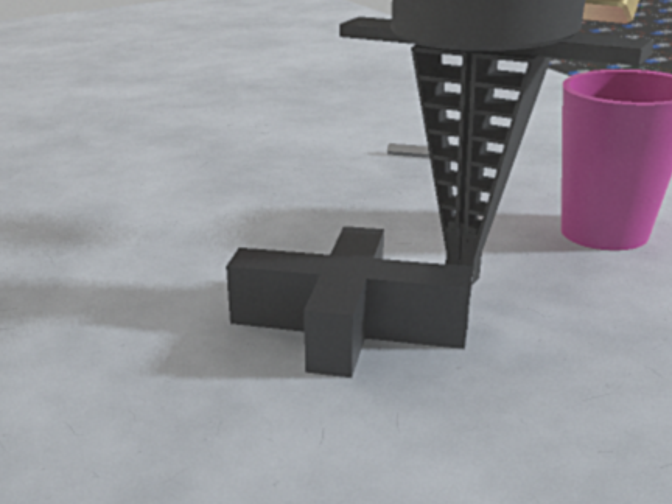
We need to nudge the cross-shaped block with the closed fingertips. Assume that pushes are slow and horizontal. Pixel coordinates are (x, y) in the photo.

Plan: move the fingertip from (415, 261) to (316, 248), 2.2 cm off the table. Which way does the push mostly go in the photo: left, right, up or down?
left

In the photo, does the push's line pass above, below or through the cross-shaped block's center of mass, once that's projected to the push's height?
Above it

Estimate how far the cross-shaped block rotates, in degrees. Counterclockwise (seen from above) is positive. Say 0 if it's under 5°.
39
